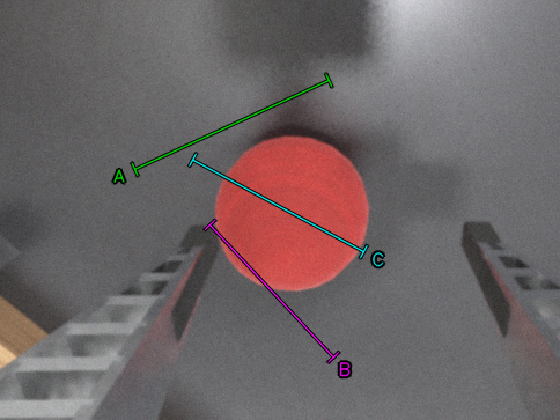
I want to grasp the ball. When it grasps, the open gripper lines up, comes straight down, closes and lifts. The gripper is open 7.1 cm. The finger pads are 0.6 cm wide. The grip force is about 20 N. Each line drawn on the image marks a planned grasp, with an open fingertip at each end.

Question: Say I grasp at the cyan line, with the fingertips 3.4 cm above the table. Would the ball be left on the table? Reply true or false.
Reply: false
